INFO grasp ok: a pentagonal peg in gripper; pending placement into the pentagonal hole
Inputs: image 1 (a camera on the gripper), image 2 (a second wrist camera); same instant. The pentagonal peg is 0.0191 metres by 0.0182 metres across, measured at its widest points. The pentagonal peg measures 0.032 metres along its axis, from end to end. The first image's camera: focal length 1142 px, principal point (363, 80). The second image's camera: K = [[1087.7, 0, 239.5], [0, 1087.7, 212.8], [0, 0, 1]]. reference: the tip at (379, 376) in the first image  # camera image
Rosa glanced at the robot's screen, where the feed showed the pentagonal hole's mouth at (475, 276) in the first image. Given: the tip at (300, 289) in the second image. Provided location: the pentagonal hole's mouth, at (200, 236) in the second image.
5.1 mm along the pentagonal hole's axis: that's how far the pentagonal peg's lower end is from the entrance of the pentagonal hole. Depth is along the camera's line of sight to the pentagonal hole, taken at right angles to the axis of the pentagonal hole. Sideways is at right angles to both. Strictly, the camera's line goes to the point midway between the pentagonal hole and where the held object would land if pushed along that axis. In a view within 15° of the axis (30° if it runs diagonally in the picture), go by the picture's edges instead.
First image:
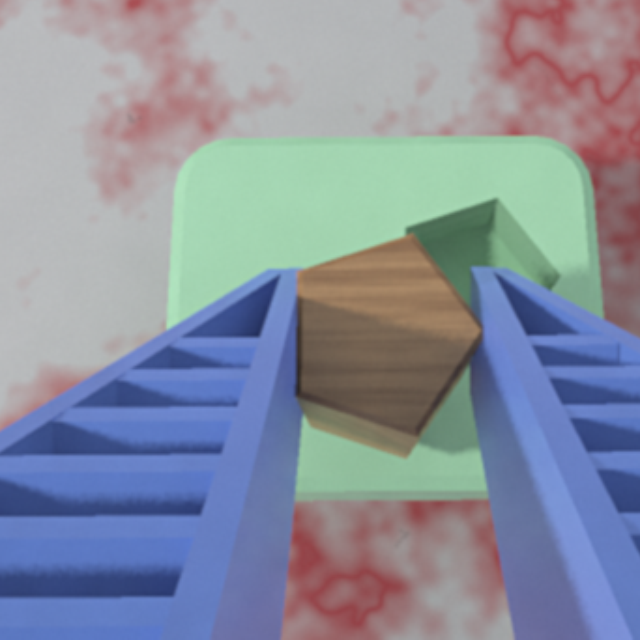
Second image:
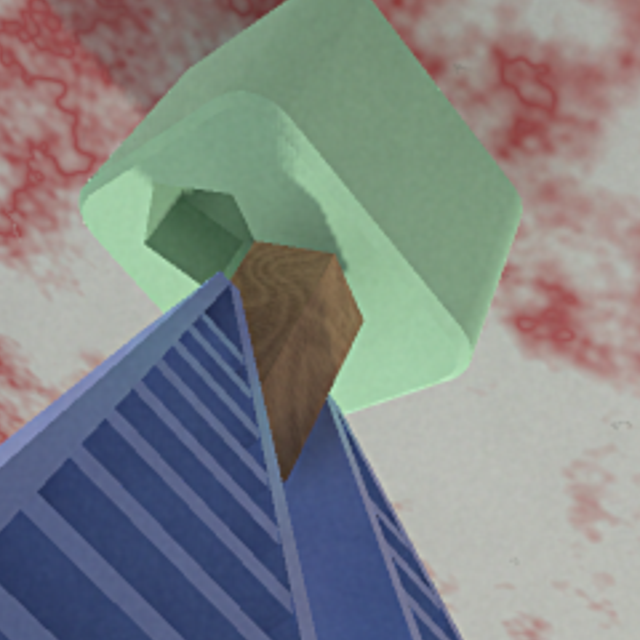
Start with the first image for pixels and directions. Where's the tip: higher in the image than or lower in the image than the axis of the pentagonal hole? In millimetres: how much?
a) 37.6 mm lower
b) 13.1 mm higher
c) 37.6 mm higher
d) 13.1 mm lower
d
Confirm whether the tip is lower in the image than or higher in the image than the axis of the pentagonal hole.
lower
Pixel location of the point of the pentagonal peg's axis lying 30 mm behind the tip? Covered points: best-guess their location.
(381, 334)
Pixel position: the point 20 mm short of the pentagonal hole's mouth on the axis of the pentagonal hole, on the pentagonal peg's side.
(490, 238)
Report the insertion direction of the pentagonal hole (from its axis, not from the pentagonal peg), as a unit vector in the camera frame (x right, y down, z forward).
[0.00, 0.37, 0.93]
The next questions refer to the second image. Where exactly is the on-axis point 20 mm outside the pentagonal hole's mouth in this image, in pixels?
(141, 320)
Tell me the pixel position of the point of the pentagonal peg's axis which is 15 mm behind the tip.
(261, 358)
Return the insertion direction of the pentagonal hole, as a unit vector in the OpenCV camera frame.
[0.39, -0.57, 0.73]
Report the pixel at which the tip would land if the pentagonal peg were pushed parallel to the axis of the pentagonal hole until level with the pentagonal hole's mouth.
(312, 267)
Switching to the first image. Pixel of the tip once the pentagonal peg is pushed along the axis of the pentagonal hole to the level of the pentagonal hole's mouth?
(378, 381)
